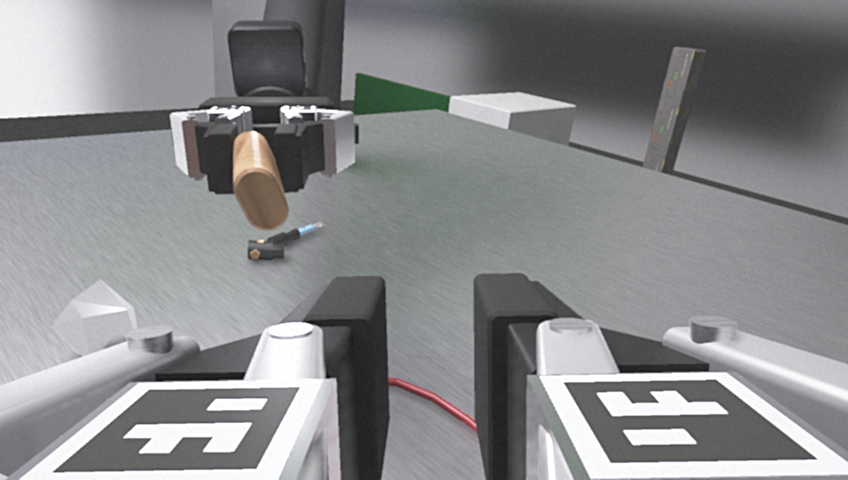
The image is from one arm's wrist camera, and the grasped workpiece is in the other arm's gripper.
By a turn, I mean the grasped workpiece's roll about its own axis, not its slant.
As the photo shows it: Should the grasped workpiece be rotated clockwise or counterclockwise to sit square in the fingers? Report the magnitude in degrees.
clockwise, 20°

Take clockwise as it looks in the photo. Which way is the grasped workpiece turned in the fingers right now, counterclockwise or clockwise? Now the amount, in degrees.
counterclockwise, 20°

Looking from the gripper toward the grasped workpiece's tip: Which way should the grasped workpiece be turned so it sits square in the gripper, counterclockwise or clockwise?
counterclockwise
